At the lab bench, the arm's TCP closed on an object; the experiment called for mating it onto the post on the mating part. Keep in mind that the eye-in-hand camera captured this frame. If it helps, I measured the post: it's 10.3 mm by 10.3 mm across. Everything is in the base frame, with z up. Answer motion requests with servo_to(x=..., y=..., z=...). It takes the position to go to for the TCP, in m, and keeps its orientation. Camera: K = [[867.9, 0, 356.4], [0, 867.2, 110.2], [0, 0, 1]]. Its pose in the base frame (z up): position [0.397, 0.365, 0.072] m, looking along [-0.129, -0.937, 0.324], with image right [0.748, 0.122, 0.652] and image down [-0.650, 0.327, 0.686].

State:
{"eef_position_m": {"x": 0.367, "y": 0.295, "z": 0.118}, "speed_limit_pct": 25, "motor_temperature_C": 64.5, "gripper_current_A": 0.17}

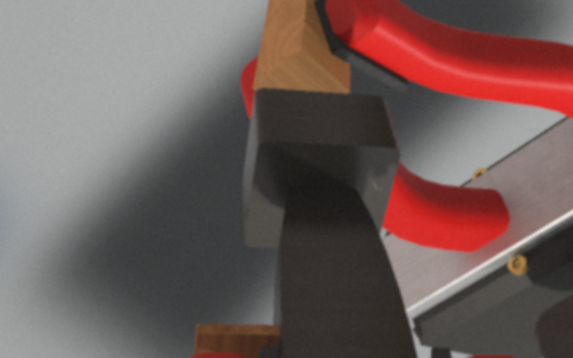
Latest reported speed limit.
25%
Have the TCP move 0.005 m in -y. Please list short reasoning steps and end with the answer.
Now at {"x": 0.367, "y": 0.295, "z": 0.118}
Move by {"x": 0.000, "y": -0.005, "z": 0.000}
x: 0.367 + 0.000 = 0.367
y: 0.295 - 0.005 = 0.290
z: 0.118 + 0.000 = 0.118
So: servo_to(x=0.367, y=0.290, z=0.118)
